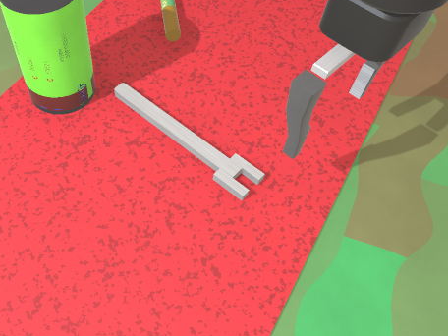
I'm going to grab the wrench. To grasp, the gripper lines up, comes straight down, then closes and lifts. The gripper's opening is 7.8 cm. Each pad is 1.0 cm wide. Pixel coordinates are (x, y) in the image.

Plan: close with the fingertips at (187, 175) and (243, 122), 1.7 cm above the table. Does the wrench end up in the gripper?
No
